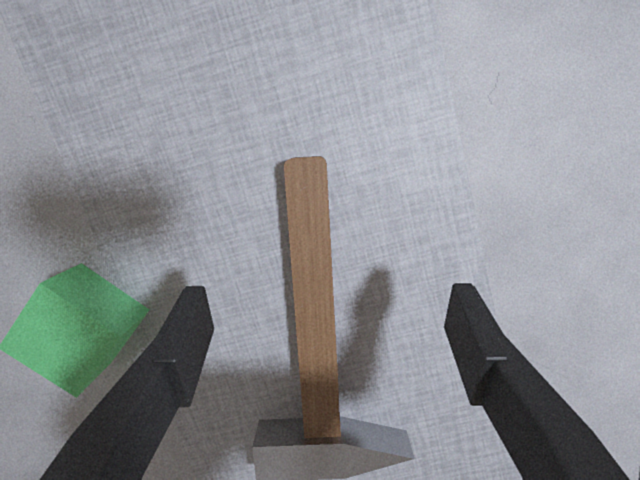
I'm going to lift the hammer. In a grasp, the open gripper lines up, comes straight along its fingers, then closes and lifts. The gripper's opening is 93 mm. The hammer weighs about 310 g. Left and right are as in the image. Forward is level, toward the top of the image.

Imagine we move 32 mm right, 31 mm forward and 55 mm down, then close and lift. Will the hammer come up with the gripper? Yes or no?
No

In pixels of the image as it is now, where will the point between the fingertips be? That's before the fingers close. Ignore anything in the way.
(390, 207)
